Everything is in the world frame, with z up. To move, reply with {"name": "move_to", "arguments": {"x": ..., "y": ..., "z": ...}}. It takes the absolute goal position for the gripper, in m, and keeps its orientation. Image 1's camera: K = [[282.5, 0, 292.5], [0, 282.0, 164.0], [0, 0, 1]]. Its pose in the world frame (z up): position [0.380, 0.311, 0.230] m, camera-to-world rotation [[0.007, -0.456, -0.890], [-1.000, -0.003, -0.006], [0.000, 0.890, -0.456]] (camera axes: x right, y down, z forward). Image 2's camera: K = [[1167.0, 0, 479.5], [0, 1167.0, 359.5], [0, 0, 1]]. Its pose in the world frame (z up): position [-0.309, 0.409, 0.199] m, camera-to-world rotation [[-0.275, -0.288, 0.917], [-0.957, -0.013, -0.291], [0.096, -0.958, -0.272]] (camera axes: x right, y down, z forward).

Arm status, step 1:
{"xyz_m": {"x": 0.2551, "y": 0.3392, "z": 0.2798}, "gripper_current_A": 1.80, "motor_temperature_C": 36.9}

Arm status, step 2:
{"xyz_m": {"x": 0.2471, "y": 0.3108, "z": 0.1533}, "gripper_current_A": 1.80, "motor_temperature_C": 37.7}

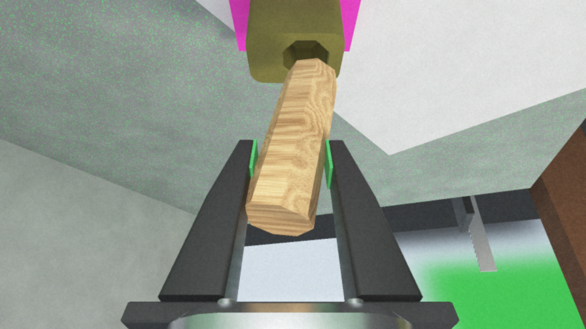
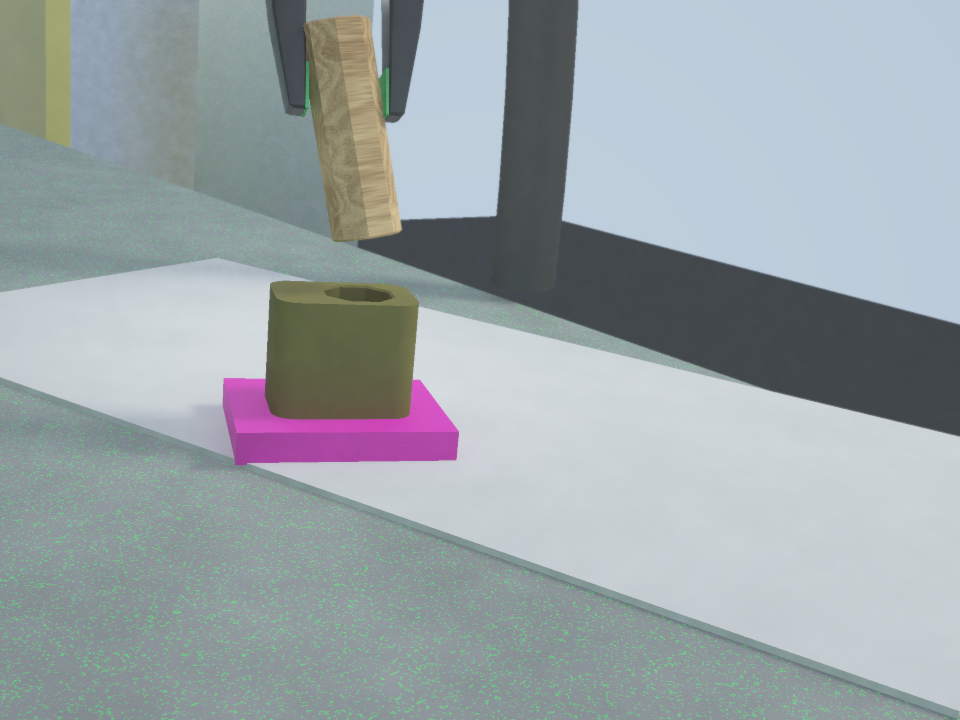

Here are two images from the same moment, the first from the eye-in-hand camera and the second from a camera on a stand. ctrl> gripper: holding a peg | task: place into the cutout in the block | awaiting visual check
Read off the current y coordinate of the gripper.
0.3108

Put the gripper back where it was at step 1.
{"name": "move_to", "arguments": {"x": 0.2551, "y": 0.3392, "z": 0.2798}}
